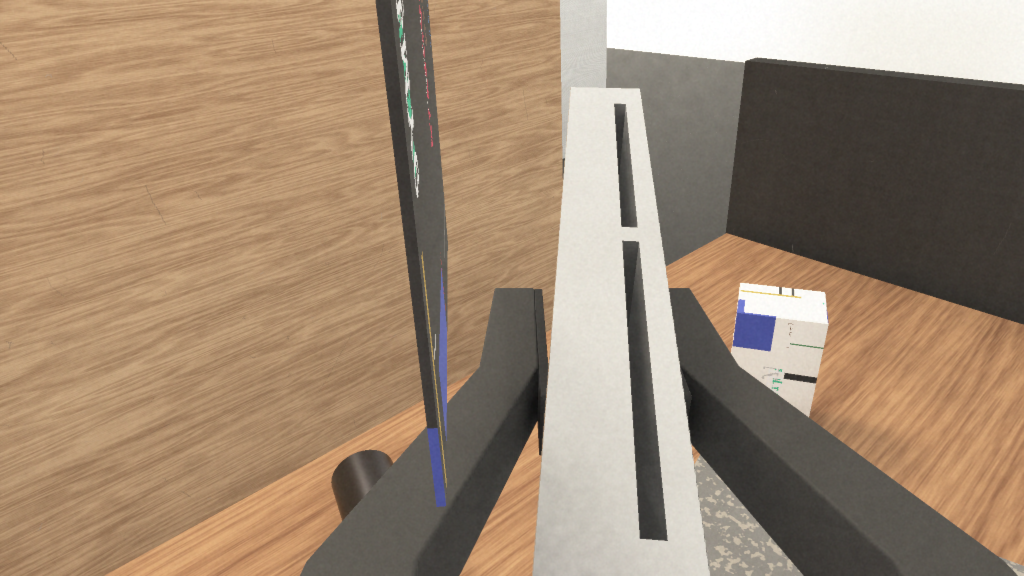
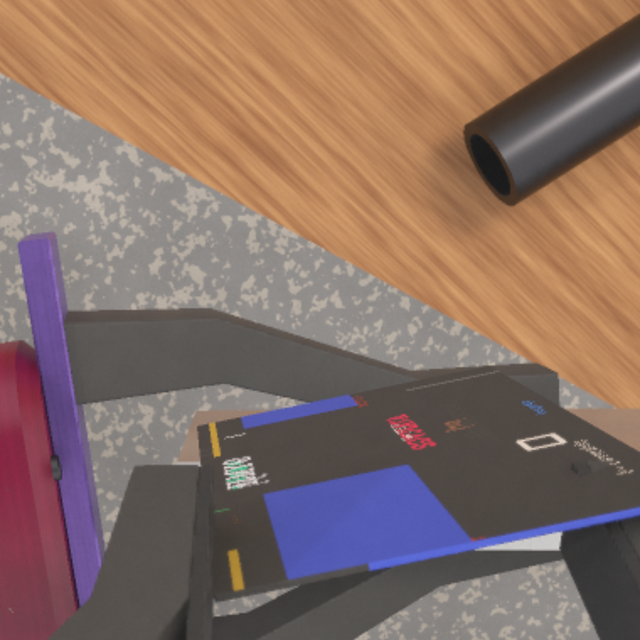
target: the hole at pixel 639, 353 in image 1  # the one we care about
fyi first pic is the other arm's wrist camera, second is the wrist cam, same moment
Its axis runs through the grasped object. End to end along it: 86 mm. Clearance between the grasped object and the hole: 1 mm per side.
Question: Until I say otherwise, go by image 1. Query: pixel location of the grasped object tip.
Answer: (443, 339)
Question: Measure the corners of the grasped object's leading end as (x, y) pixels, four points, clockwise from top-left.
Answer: (442, 246), (447, 246), (446, 495), (437, 496)
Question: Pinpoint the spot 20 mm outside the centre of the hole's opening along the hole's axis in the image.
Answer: (656, 230)
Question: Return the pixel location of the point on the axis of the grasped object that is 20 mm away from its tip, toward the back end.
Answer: (430, 196)
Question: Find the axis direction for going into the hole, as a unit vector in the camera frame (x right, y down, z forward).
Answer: [0.02, 0.79, 0.61]
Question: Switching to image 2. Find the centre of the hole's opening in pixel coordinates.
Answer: (367, 523)
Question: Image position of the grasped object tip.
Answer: (343, 398)
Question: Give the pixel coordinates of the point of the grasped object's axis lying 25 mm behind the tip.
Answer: (366, 427)
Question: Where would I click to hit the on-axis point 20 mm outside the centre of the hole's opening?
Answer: (374, 559)
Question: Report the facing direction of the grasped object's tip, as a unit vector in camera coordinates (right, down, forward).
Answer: [-0.04, -0.25, 0.97]
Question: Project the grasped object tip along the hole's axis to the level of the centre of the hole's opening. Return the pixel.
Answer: (341, 392)
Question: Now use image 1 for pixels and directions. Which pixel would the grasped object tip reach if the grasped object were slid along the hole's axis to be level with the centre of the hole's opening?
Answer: (446, 369)
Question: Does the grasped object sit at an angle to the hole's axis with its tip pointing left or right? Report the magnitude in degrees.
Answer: 1° right
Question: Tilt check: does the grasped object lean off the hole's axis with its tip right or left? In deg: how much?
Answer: 1° right
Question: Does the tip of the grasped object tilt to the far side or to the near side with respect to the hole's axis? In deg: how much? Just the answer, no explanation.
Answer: 6° to the near side
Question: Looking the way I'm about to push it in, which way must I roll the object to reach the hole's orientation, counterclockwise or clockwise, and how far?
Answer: Clockwise, 10°.
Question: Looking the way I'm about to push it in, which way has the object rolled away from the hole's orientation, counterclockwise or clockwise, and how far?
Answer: Counterclockwise, 10°.
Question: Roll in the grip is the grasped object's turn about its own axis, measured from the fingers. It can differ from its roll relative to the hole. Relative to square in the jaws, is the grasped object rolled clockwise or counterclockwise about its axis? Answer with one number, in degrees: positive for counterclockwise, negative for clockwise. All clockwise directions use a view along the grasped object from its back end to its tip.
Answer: 10
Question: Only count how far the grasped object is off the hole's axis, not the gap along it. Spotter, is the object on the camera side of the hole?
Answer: Yes
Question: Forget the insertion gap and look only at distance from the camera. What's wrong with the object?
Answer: Too close to the camera.
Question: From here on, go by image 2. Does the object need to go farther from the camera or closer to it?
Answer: Farther from the camera, by 26.3 mm.
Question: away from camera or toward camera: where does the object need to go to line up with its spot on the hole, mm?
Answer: away from camera, 26.3 mm
